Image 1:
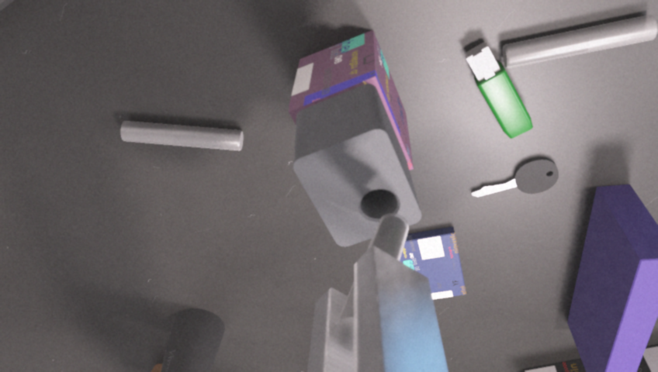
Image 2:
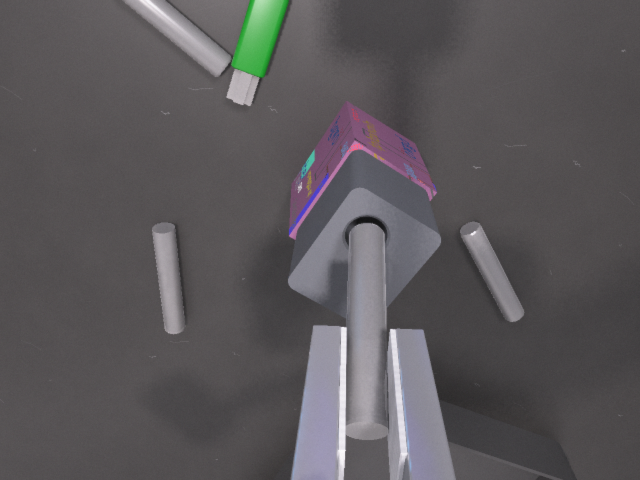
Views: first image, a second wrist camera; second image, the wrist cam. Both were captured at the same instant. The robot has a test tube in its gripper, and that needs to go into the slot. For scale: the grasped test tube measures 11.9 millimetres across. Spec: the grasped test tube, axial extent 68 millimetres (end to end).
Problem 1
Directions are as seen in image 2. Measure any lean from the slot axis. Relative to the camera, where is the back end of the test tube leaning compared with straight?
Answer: Away from the camera
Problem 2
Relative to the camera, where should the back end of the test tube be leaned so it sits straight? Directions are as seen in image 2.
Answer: Toward the camera
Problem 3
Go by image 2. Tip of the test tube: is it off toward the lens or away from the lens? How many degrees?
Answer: Toward the lens, 21°
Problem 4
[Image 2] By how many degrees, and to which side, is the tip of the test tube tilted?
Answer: 2° to the right
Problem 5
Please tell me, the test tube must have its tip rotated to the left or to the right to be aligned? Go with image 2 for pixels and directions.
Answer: To the left.
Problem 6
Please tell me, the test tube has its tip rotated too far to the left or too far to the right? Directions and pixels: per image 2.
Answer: Too far to the right.
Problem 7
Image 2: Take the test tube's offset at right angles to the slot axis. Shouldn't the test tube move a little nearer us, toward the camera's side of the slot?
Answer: No
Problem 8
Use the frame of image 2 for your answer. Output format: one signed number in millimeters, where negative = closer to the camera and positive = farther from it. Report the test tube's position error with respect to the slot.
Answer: -6
